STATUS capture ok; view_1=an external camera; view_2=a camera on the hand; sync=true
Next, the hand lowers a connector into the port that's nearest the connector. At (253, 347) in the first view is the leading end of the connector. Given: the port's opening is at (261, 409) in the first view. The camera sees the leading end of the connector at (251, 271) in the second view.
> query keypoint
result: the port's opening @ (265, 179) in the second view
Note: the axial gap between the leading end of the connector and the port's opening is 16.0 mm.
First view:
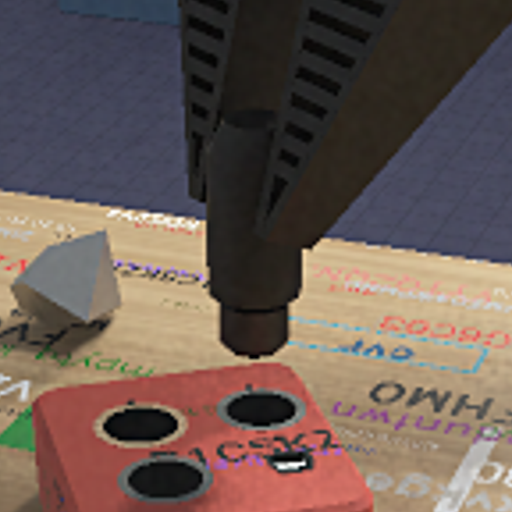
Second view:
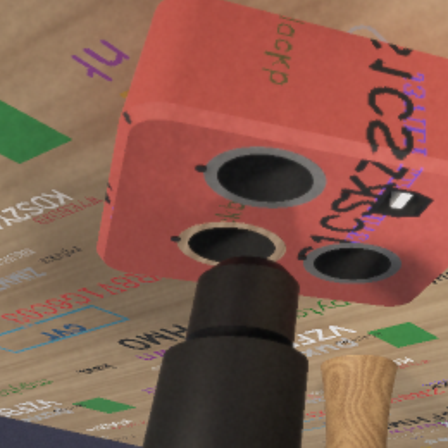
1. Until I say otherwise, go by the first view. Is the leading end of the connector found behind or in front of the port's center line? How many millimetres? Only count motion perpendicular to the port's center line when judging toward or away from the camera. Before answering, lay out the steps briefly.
The first view: tip at (253, 347), port at (261, 409)
The second view: tip at (251, 271), port at (265, 179)
Let g be the gap along the axis, d the offset away from the first view's camera, and s the offset to the right in the first view
s ≈ -1.6 mm
In the first view it looks 13.9 mm out along the axis: 0.89 g + 0.46 d = 13.9
In the second view it looks -0.1 mm across the axis (right is positive): -0.91 d + 0.41 s = -0.1
Solving: g = 15.9 mm, d = -0.6 mm
Answer: In front, 0.6 mm
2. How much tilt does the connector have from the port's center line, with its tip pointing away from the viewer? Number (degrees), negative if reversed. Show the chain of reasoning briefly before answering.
Tip at (253, 347)
50 mm back along its center line: (255, 129)
If it were straight, that would be at (251, 130)
The difference has a component of 1.5 px away from the viewer
At about 1.67 px/mm, that's 1.5 / 1.67 = 0.9 mm
Its back end leans asin(0.9 / 50) = 1° that way, so its tip points toward the viewer
Answer: -1
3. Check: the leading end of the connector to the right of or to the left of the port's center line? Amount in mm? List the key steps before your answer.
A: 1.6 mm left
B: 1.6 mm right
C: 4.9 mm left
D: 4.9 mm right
Tip at (253, 347), port at (261, 409)
Gap along the axis ≈ 16.0 mm
Pushed straight in, it lands at (254, 410)
Its miss has a component of 6.8 px to the left
Scale that way ≈ 4.26 px/mm
Offset = 6.8 / 4.26 = 1.6 mm
Answer: A
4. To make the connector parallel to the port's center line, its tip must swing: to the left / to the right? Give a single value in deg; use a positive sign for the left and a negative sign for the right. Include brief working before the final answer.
Tip at (253, 347)
50 mm back along its center line: (255, 129)
If it were straight, that would be at (251, 130)
The difference has a component of 4.1 px to the right
At about 4.7 px/mm, that's 4.1 / 4.7 = 0.9 mm
Its back end leans asin(0.9 / 50) = 1° that way, so its tip points to the left
Answer: -1
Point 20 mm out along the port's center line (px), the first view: (260, 330)
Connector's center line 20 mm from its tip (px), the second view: (230, 406)
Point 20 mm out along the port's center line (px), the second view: (249, 291)
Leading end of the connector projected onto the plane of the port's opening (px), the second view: (264, 183)
